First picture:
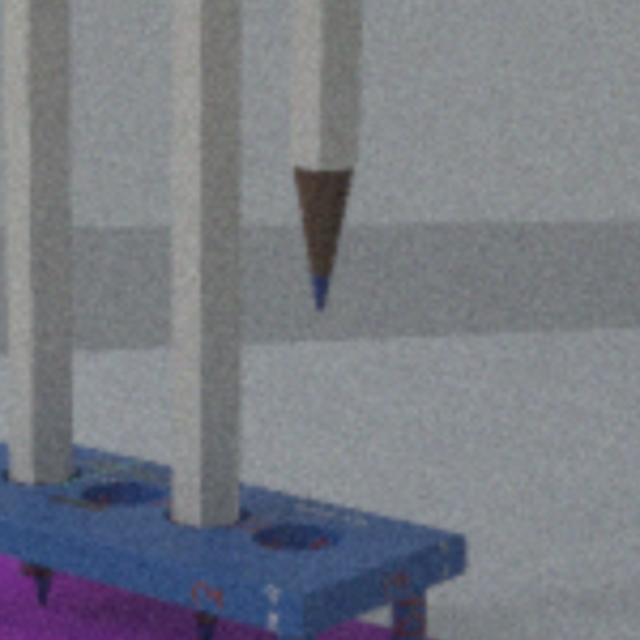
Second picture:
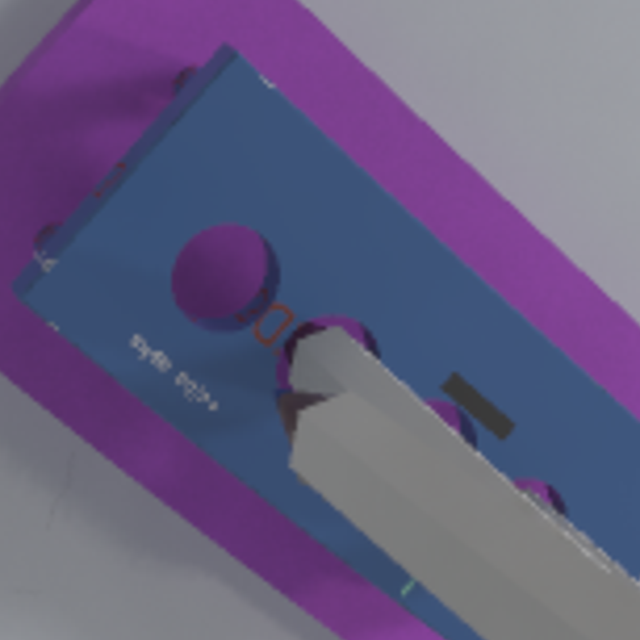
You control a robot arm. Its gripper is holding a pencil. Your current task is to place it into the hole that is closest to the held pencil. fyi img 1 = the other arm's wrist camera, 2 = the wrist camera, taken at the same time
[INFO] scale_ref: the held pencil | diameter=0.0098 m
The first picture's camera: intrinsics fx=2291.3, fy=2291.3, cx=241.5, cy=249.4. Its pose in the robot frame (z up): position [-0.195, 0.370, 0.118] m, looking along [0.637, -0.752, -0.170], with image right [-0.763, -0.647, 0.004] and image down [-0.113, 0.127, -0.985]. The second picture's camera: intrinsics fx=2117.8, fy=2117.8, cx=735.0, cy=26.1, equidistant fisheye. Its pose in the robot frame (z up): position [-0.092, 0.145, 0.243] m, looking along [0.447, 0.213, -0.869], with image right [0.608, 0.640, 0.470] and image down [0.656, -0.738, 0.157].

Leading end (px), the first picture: [320, 309]
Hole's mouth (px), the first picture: [297, 537]
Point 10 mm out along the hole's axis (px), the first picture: [298, 465]
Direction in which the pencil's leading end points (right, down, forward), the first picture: [-0.01, 0.96, 0.26]
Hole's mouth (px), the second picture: [225, 278]
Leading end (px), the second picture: [277, 393]
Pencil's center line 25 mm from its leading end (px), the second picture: [357, 458]
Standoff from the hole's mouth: 31 mm
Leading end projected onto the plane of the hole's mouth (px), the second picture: [199, 304]
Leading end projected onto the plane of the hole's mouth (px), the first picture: [318, 531]
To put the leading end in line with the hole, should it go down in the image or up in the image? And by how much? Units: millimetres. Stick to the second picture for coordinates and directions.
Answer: 2 mm up
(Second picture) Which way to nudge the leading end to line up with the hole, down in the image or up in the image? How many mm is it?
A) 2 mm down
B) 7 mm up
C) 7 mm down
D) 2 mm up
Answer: D
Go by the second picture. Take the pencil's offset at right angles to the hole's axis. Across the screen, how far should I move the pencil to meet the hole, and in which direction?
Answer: 3 mm to the right
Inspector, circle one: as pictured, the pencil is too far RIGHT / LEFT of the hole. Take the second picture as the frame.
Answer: Left
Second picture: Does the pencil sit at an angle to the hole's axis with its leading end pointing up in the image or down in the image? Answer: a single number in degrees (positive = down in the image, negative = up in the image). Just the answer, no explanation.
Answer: 6
